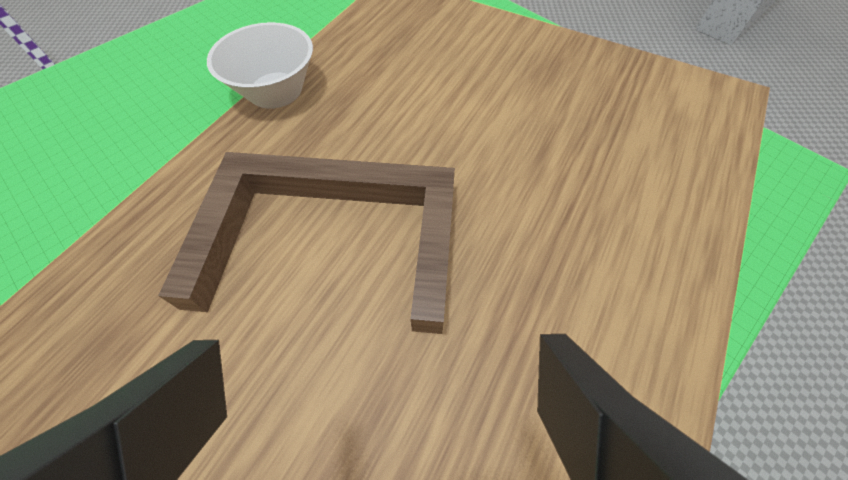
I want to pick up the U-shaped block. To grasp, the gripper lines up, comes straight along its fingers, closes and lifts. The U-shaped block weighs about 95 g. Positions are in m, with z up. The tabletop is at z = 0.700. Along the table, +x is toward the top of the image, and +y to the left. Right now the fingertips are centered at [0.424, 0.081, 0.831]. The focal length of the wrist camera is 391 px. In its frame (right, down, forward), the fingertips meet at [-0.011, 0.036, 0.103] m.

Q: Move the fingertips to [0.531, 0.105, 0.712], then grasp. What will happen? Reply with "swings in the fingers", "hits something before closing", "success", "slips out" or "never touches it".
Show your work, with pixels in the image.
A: Open fingertips: [310, 247] and [435, 245]
Their height above the table: 0.012 m
Way in: a finger hits the U-shaped block at [438, 270].
Answer: hits something before closing

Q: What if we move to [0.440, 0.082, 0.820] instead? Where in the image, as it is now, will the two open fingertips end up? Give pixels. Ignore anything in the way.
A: [250, 332] and [518, 327]

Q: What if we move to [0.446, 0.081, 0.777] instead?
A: [296, 350] and [498, 346]

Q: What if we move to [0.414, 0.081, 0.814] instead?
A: [240, 428] and [528, 423]

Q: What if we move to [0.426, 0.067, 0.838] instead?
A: [272, 365] and [603, 360]

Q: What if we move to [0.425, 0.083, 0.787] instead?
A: [274, 401] and [504, 397]

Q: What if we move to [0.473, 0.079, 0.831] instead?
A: [268, 224] and [522, 220]

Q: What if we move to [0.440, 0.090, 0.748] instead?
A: [294, 380] and [472, 377]

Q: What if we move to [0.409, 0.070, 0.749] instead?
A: [327, 457] and [523, 453]
